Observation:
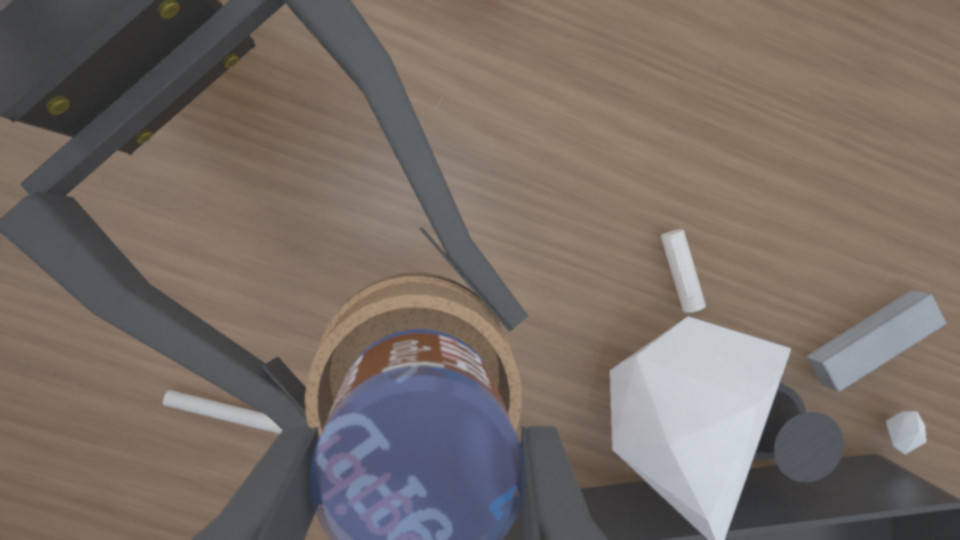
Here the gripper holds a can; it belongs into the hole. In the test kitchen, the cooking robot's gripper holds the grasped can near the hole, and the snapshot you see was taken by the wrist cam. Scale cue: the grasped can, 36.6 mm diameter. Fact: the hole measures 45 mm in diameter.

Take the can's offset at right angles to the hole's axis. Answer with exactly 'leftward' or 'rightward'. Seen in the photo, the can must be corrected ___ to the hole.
leftward

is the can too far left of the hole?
no

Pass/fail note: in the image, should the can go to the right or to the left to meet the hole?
To the left
